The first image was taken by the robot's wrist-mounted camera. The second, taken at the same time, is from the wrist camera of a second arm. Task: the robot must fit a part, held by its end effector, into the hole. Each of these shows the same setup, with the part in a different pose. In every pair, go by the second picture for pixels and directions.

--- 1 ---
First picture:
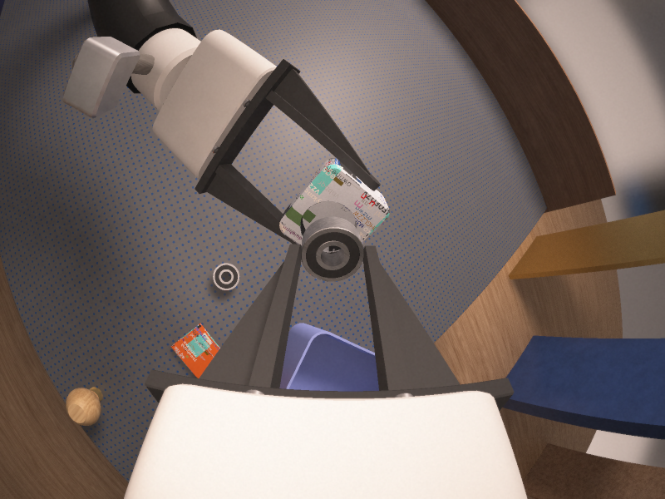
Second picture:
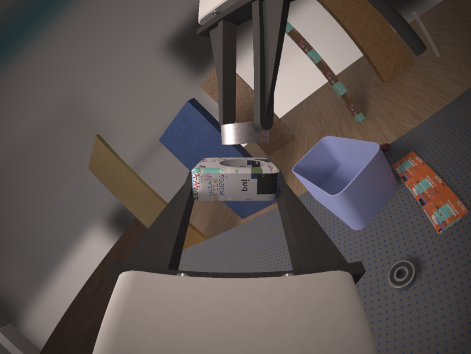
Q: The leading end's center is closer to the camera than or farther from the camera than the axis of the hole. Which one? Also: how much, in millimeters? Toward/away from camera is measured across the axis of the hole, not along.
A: farther, 3.3 mm
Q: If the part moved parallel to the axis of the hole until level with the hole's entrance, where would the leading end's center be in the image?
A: (245, 161)
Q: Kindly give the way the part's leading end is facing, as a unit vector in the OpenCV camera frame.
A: [0.05, 0.98, 0.19]

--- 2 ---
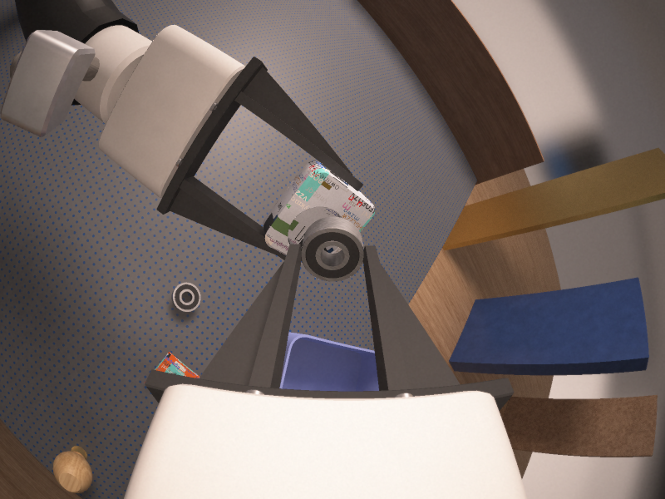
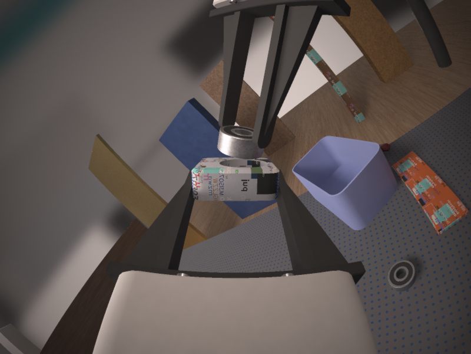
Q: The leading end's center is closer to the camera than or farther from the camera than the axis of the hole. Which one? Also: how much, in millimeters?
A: farther, 6.4 mm
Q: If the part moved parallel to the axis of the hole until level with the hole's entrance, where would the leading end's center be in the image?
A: (240, 160)
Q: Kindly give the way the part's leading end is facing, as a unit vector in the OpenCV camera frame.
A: [-0.16, 0.87, 0.47]

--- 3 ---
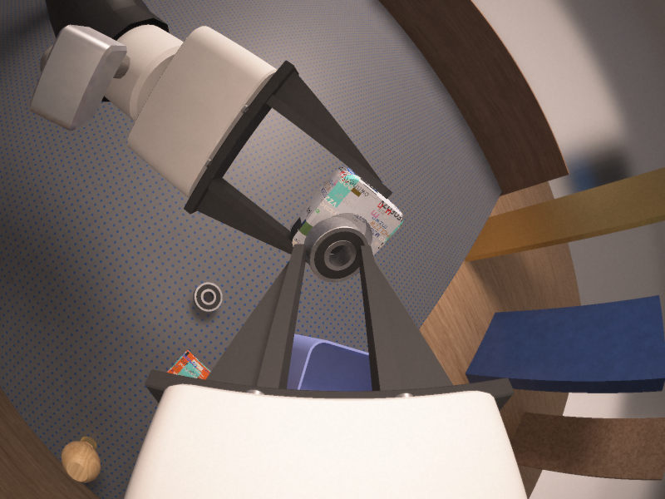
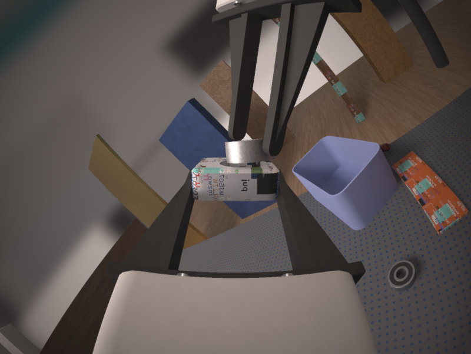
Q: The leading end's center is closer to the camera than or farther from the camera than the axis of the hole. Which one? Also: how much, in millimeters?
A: closer, 5.0 mm
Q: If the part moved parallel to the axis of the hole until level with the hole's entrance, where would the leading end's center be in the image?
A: (251, 164)
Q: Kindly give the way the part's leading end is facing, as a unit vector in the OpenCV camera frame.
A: [0.10, 0.98, 0.18]
